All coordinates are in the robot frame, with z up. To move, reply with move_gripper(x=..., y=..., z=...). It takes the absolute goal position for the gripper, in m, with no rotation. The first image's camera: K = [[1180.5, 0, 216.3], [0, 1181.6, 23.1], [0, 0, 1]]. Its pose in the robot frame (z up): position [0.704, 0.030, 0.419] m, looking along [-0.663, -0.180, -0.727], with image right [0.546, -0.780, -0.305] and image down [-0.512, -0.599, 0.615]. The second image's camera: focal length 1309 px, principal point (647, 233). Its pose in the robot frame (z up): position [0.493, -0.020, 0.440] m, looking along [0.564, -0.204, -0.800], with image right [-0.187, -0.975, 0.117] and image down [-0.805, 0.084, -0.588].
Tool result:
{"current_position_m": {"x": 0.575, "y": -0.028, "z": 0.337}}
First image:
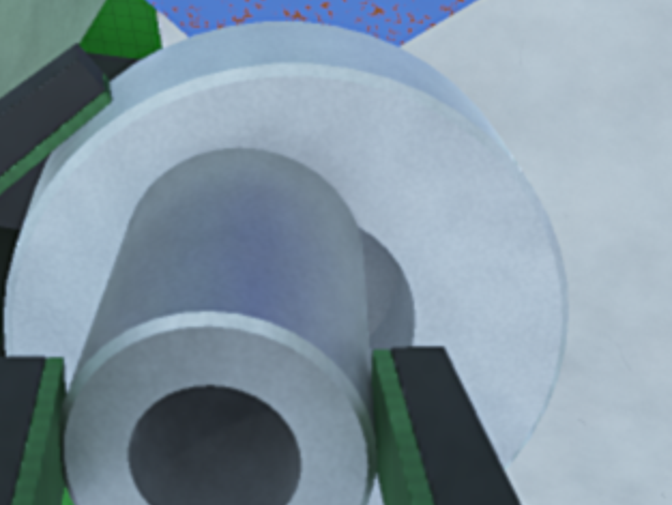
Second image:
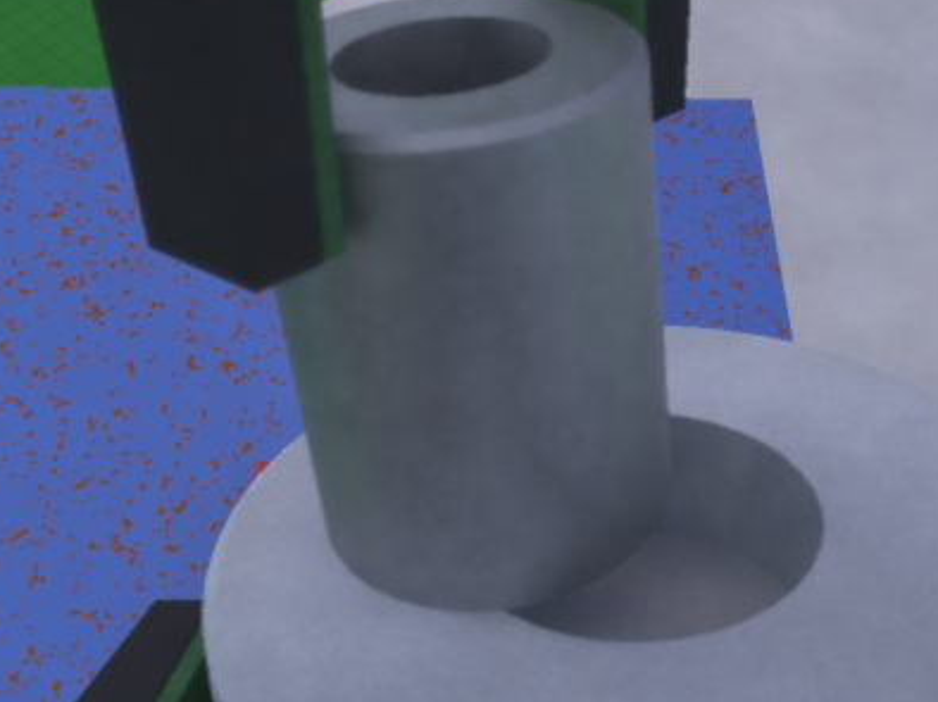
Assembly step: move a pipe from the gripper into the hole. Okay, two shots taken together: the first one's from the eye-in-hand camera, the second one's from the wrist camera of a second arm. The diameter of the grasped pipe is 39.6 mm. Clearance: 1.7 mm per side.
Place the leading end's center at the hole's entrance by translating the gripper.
move_gripper(x=0.569, y=-0.043, z=0.338)

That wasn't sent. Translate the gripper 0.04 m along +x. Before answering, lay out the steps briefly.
Now at {"x": 0.575, "y": -0.028, "z": 0.337}
Move by {"x": 0.040, "y": 0.000, "z": 0.000}
x: 0.575 + 0.040 = 0.615
y: -0.028 + 0.000 = -0.028
z: 0.337 + 0.000 = 0.337
Answer: move_gripper(x=0.615, y=-0.028, z=0.337)
